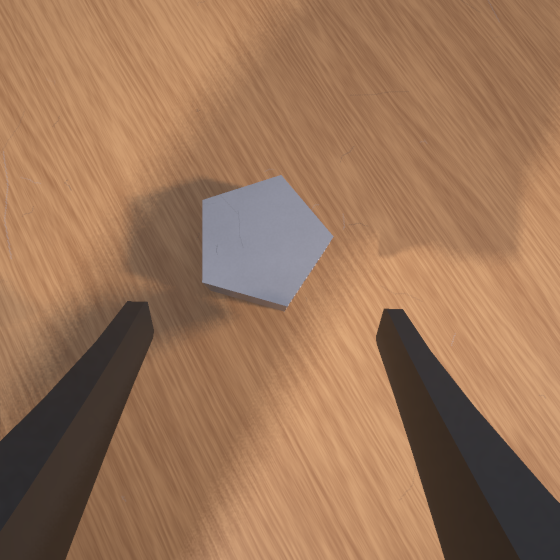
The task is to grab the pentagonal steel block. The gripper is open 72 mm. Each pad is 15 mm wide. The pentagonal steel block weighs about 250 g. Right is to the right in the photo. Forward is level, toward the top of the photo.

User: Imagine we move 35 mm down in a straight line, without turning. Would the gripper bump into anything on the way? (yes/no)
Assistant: yes
